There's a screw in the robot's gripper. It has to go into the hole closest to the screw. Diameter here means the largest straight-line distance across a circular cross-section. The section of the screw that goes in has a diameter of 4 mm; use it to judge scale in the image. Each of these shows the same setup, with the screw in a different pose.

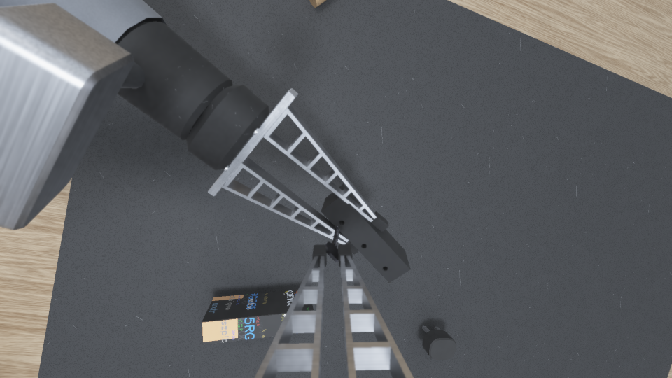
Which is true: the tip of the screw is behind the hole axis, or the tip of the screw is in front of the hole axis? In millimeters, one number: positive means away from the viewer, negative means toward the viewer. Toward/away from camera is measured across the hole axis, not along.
5.1

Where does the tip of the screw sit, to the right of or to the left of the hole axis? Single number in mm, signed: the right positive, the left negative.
-2.6
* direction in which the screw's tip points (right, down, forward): [0.09, -0.36, 0.93]

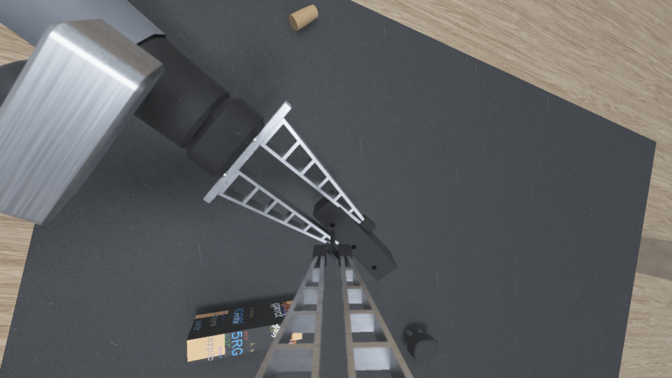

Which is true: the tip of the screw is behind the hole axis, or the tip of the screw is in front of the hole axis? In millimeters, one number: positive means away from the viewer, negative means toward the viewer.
0.0

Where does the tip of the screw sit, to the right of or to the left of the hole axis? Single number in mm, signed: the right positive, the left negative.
0.0
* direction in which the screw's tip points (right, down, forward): [-0.02, -0.27, 0.96]

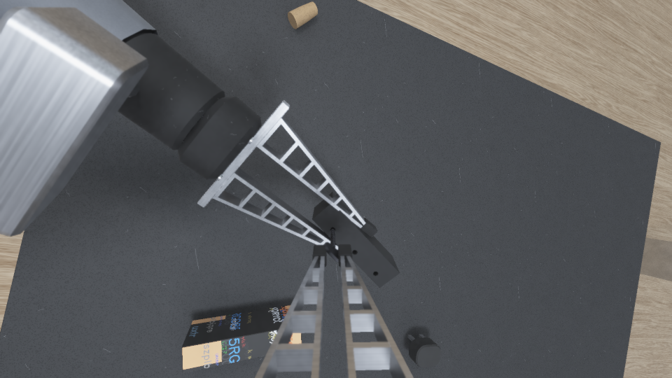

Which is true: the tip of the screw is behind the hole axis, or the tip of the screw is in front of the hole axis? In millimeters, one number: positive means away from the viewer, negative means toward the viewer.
0.0

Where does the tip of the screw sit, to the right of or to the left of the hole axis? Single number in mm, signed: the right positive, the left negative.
0.0
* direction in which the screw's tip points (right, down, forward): [-0.02, -0.27, 0.96]

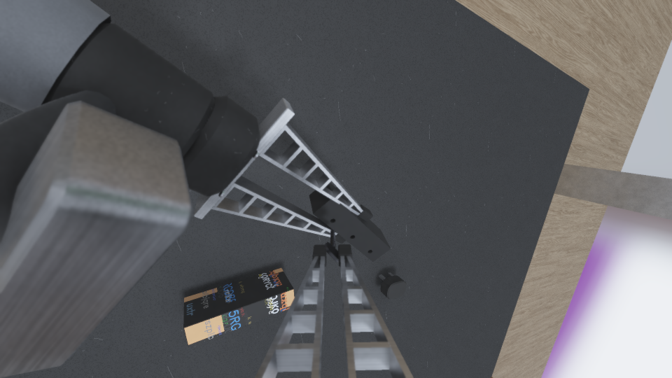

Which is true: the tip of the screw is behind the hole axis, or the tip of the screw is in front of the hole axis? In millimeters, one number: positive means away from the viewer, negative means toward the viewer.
1.5

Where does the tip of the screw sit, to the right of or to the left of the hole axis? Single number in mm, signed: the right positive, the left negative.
-2.7
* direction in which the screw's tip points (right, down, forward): [-0.02, -0.27, 0.96]

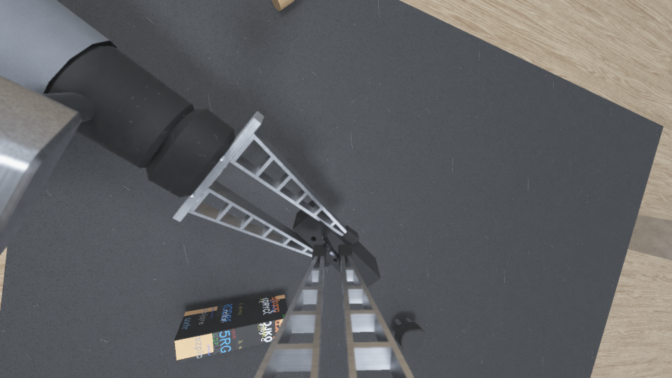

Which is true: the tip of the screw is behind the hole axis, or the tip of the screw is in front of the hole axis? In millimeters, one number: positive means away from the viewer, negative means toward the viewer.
-3.4

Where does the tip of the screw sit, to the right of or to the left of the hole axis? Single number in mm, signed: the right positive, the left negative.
9.1
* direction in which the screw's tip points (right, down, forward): [-0.20, -0.13, 0.97]

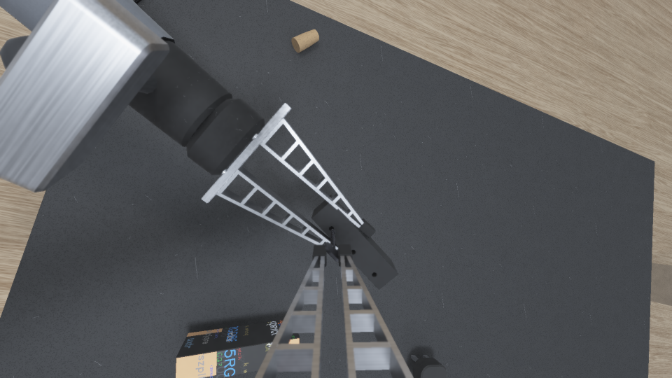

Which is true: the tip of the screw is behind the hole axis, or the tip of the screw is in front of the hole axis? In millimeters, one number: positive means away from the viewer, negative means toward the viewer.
-0.5

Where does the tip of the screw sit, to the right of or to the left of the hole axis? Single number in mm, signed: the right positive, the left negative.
1.1
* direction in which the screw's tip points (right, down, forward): [-0.02, -0.27, 0.96]

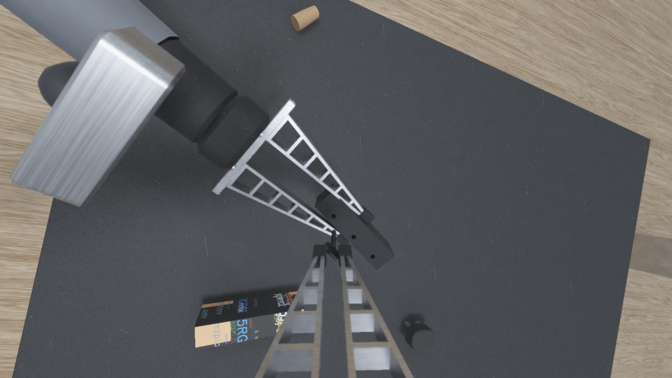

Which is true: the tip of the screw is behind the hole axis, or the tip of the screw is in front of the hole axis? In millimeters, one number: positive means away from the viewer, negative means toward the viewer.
2.8

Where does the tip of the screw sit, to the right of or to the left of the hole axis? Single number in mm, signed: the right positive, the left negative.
-0.1
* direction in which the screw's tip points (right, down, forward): [0.01, -0.26, 0.97]

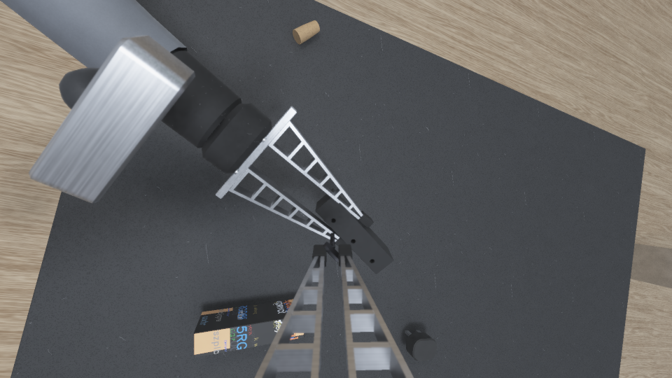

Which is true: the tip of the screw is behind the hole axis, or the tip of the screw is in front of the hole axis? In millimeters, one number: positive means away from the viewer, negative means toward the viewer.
1.1

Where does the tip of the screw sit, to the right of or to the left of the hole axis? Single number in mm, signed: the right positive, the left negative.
-1.2
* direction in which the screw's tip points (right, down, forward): [-0.02, -0.18, 0.98]
